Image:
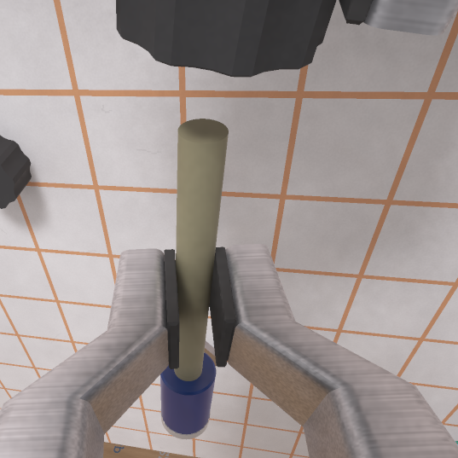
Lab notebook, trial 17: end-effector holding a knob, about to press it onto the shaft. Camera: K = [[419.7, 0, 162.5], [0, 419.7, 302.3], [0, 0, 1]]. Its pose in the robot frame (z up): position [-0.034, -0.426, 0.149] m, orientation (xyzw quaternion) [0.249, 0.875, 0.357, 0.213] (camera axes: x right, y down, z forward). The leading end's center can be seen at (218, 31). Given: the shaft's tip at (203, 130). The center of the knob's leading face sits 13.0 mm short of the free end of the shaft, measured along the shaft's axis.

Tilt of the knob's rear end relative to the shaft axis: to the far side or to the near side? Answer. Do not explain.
near side
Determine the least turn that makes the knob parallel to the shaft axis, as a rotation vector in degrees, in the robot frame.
[1, -1, 5]
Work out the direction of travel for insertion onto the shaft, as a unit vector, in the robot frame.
[0.59, 0.81, -0.02]
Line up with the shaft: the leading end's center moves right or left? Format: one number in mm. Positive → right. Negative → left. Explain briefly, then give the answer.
Leading end at (218, 31), shaft at (203, 130)
Gap along the axis ≈ 13.0 mm
Pushed straight on, it lands at (211, 128)
Its miss has a component of 8.0 px right
Scale that way ≈ 6.59 px/mm
Offset = 8.0 / 6.59 = 1.2 mm
So: -1.2
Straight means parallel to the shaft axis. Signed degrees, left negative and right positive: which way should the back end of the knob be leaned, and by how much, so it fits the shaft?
-5°
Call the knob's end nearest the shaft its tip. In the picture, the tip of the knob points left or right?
left
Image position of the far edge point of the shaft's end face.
(204, 118)
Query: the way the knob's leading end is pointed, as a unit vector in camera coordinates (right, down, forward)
[-0.07, 0.62, 0.78]
